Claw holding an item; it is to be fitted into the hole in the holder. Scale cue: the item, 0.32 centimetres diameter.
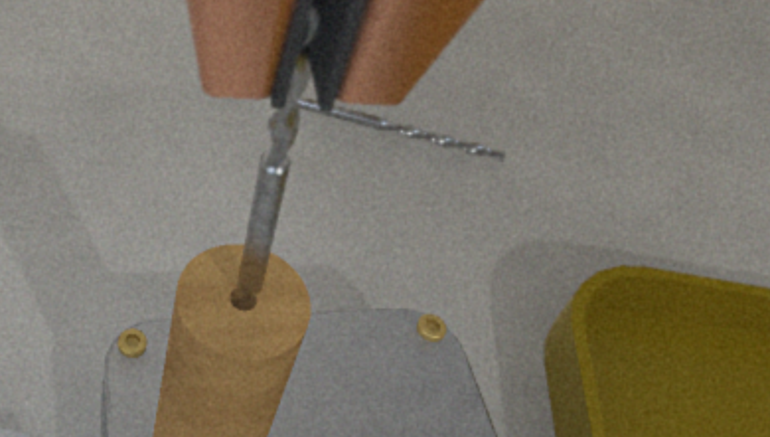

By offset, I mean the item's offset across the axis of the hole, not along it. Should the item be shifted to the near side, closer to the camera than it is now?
Yes
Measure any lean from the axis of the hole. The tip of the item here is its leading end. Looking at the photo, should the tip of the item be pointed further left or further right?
It should be pointed further left.
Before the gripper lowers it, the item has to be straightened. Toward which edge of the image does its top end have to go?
Right
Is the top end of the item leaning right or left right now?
Left
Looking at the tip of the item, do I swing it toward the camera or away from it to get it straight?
Toward
